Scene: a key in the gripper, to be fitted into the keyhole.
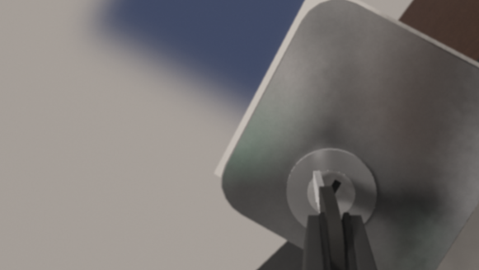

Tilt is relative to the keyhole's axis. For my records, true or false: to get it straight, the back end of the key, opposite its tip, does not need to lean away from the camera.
True

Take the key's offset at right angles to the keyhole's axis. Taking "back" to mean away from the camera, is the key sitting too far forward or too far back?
too far forward

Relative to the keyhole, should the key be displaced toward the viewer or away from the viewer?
Away from the viewer

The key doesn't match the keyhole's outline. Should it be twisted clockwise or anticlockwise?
clockwise

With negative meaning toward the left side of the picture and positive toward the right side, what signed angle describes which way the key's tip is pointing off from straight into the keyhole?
-6°

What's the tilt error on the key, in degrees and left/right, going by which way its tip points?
6° left

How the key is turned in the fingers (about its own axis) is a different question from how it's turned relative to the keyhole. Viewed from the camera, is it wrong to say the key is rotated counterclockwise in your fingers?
No

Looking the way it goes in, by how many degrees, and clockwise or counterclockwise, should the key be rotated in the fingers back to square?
It should be rotated 4° clockwise back to square.

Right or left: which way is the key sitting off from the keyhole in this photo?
left
